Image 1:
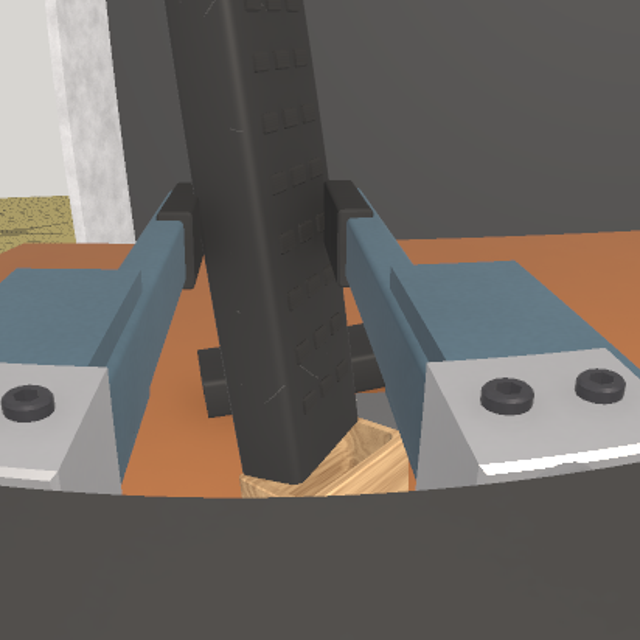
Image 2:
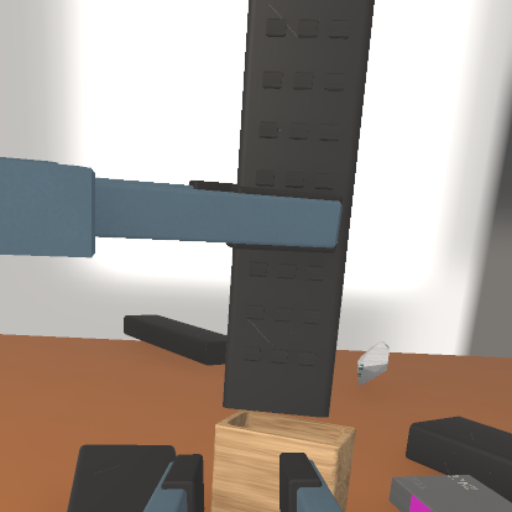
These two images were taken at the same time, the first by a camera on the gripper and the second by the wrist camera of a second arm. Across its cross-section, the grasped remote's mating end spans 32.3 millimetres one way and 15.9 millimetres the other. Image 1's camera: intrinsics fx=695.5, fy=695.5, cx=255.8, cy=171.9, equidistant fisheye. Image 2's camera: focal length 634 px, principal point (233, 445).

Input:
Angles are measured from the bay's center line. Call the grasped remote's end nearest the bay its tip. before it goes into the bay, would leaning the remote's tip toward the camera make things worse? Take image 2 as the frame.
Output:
yes
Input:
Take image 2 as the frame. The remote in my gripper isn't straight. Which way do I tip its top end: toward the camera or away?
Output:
Toward the camera.
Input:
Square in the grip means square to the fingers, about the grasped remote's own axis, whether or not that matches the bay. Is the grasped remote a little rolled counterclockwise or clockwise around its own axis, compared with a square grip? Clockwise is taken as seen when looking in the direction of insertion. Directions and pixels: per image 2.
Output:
clockwise
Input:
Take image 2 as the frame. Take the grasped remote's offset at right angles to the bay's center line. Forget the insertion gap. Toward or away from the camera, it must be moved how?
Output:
Toward the camera
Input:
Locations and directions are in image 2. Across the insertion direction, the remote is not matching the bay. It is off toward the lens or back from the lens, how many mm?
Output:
Back from the lens, 4.2 mm.
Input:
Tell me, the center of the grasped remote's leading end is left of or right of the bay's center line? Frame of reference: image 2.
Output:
left
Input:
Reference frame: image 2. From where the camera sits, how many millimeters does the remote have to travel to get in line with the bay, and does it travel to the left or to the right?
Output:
3.5 mm, to the right
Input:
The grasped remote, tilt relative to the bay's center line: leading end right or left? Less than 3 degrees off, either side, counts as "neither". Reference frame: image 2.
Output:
neither
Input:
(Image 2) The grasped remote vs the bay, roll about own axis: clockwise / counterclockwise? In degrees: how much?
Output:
counterclockwise, 14.8 degrees
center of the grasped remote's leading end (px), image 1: (303, 445)
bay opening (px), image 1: (326, 455)
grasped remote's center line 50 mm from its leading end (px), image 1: (274, 245)
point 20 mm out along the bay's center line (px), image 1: (320, 384)
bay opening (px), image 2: (286, 426)
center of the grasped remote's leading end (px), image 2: (276, 407)
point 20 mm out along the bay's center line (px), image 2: (292, 361)
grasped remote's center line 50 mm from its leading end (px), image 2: (291, 239)
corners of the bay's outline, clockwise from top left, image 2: (224, 423), (246, 410), (347, 428), (333, 443)
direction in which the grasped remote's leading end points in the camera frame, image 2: [-0.07, 0.96, 0.27]
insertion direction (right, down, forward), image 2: [-0.06, 0.95, 0.32]
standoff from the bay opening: 0.45 cm
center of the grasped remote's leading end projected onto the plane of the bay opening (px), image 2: (275, 421)
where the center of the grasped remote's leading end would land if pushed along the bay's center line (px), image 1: (304, 460)
